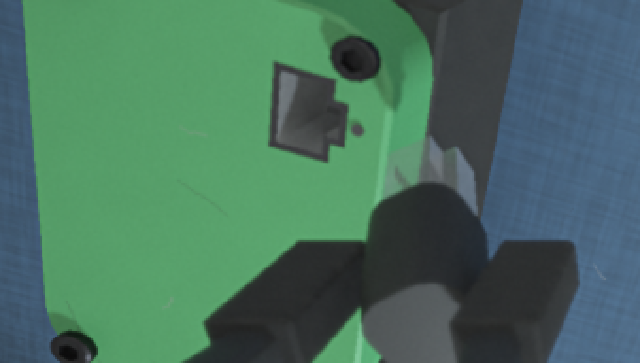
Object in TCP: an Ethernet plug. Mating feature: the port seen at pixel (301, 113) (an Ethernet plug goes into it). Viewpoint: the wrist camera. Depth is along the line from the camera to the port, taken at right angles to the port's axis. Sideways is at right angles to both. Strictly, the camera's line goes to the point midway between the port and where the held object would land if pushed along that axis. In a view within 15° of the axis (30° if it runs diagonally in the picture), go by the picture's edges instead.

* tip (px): [431, 174]
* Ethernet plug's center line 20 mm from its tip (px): [430, 250]
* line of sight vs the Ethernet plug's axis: 30°
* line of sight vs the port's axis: 35°
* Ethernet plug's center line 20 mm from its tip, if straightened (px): [369, 234]
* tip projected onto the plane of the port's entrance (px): [442, 162]
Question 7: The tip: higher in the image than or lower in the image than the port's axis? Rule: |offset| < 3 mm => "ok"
lower
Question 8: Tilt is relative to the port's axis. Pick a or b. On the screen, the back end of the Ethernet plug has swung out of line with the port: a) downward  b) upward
a
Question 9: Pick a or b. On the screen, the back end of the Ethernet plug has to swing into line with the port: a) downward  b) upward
b
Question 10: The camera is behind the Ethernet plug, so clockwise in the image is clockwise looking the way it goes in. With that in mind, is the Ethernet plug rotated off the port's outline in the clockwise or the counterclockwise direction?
It's rotated off in the counterclockwise direction.
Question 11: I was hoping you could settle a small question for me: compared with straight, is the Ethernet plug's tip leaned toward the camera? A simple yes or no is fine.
No
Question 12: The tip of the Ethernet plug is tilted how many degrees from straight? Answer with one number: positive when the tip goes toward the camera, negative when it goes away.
-12°
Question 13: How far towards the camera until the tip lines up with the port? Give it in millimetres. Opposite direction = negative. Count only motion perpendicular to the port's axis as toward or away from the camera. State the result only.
-12.1
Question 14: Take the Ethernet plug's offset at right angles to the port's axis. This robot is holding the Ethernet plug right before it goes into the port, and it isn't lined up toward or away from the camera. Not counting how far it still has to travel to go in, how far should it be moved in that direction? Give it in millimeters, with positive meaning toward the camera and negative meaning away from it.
-12.1 mm
